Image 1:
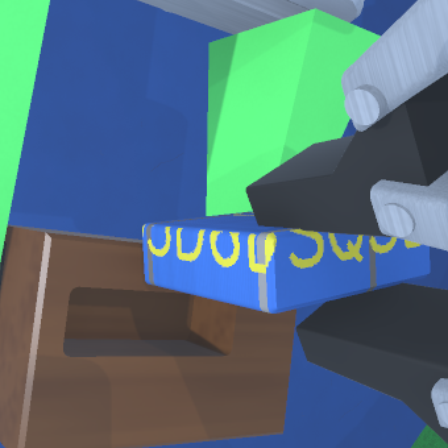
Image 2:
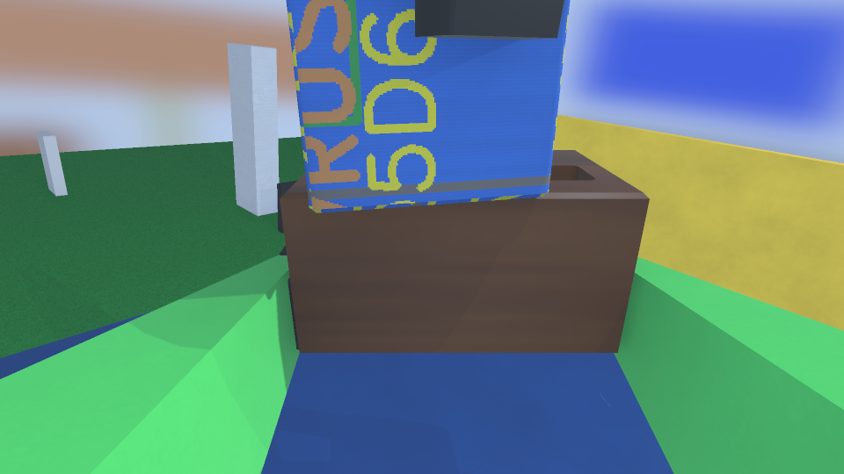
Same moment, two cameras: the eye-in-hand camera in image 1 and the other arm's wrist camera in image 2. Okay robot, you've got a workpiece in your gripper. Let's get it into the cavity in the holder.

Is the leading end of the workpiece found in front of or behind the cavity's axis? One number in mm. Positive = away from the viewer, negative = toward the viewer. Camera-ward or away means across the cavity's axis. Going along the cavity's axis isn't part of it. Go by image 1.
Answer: 11.3
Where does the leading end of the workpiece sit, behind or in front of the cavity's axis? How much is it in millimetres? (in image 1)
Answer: behind, 11.3 mm
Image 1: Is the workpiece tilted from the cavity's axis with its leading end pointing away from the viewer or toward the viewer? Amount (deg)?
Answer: 0 degrees
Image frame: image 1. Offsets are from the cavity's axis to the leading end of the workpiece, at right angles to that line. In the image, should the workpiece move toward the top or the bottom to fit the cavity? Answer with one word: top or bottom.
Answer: bottom
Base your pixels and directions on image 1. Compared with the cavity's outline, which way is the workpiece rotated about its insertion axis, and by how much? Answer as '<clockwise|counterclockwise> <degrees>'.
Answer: counterclockwise 12
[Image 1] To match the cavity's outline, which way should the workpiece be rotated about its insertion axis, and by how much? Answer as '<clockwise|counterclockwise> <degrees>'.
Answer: clockwise 12
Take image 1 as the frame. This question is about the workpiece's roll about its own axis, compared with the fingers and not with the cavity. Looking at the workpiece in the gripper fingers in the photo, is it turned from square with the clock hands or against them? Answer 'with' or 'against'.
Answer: with
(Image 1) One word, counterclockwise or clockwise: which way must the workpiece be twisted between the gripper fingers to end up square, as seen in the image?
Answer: counterclockwise
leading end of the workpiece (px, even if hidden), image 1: (219, 242)
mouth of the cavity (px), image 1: (157, 324)
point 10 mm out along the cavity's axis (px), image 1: (187, 334)
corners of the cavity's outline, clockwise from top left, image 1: (70, 286), (238, 296), (231, 356), (61, 356)
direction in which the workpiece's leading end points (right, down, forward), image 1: [-0.51, -0.01, 0.86]
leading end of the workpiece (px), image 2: (428, 195)
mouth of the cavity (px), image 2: (490, 172)
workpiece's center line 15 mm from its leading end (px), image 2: (428, 108)
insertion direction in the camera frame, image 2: [0.00, 0.92, 0.38]
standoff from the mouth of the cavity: 0.3 mm
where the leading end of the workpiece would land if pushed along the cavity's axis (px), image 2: (428, 197)
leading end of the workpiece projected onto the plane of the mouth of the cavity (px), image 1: (218, 242)
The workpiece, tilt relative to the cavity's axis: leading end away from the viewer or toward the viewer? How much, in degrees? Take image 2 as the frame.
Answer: away, 1 degree
